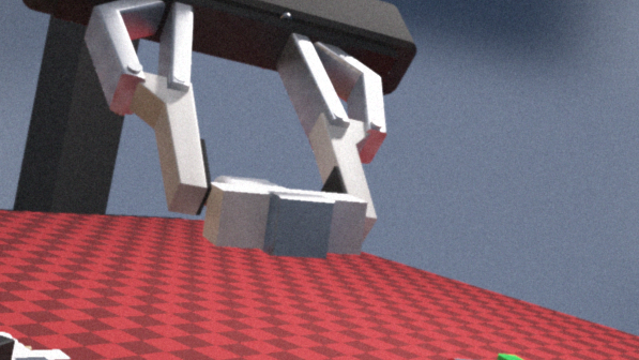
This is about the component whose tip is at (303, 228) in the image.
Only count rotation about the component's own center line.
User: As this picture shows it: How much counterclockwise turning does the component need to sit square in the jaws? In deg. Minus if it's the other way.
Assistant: -5
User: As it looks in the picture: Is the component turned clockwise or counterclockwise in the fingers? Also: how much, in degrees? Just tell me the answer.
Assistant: 5° counterclockwise
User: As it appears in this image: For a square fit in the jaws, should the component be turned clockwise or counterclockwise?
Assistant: clockwise
